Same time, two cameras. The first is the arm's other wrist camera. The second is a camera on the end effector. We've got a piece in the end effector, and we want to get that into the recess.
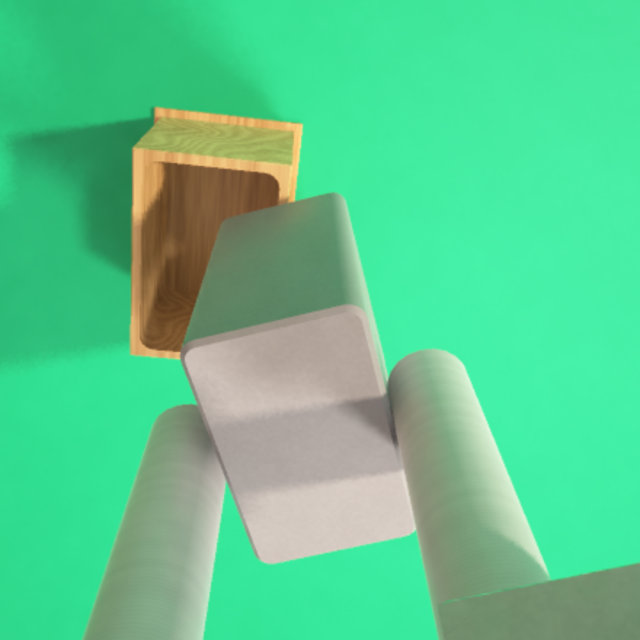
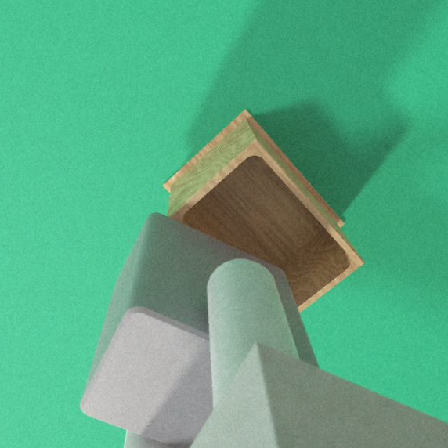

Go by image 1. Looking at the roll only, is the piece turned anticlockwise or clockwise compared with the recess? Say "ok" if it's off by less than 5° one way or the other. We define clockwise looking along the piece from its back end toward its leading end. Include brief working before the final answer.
Across its leading end, its midline runs from (249, 307) to (361, 280)
Matched to the recess, that would run from (247, 288) to (362, 299)
So it's rolled about 21° anticlockwise
Answer: anticlockwise

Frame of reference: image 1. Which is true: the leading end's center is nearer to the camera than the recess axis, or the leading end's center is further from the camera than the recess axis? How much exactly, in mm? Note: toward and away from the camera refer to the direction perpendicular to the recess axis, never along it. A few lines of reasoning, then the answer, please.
Image 1: leading end at (305, 294), recess at (206, 265)
Image 2: leading end at (200, 280), recess at (268, 241)
Let g be the gap along the axis, d the offset away from image 1's camera, and s the offset to the right in image 1
s ≈ 23.4 mm
In image 1 it looks -0.6 mm out along the axis: 0.41 g + 0.9 d - 0.16 s = -0.6
In image 2 it looks 4.2 mm out along the axis: 0.39 g - 0.87 d + 0.31 s = 4.2
Solving: g = 0.0 mm, d = 3.5 mm
Answer: further, 3.5 mm

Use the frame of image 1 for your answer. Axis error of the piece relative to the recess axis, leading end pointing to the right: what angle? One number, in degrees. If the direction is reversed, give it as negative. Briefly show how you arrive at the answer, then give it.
Leading end at (305, 294)
50 mm back along its center line: (306, 420)
If it were straight, that would be at (306, 420)
The difference has a component of 0.0 px to the right
At about 5.91 px/mm, that's 0.0 / 5.91 = 0.0 mm
Its back end leans asin(0.0 / 50) = 0° that way
Answer: 0
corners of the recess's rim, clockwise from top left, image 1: (142, 159), (281, 174), (262, 359), (139, 348)
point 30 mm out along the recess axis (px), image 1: (186, 327)
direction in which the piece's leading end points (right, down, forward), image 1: [-0.03, -0.40, 0.92]
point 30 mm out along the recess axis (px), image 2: (284, 287)
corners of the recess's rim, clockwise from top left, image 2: (177, 219), (255, 150), (355, 262), (279, 321)
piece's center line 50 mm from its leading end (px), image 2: (203, 379)
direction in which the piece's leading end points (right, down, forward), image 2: [-0.03, -0.40, 0.92]
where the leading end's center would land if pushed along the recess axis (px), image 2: (200, 279)
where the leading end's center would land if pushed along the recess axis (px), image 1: (305, 293)
